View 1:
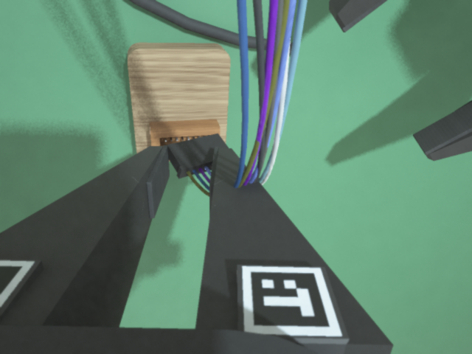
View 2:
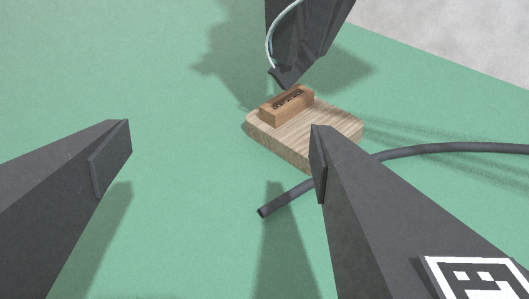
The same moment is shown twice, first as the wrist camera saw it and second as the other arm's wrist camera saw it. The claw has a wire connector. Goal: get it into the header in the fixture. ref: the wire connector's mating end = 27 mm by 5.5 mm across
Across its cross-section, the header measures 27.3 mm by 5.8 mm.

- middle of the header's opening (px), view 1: x=186, y=141
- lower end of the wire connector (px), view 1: x=192, y=142
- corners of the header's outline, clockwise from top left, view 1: x=159, y=137, x=211, y=134, x=211, y=144, x=160, y=147
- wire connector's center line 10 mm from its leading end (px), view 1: x=202, y=158
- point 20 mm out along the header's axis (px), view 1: x=191, y=160
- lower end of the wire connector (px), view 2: x=300, y=74
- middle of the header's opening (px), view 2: x=287, y=98
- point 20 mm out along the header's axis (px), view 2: x=286, y=70
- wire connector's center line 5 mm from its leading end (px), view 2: x=295, y=67
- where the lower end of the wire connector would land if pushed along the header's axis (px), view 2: x=300, y=105
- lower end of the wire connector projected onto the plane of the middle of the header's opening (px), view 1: x=185, y=122
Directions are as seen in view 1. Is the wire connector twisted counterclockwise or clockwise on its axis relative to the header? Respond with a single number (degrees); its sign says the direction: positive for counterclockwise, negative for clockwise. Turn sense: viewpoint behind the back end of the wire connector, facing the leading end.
-7
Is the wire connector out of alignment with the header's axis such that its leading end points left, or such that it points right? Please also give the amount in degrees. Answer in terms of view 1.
15° left
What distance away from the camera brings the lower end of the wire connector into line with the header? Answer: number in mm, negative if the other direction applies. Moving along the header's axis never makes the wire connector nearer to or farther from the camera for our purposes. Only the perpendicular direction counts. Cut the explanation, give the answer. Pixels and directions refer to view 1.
+10.6
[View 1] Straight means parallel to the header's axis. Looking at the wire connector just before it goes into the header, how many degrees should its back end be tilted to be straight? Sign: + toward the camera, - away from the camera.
+27°
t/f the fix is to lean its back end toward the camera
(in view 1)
true
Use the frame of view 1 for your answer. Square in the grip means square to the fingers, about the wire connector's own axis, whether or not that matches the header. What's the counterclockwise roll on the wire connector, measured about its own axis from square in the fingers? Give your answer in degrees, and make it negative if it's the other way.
-20
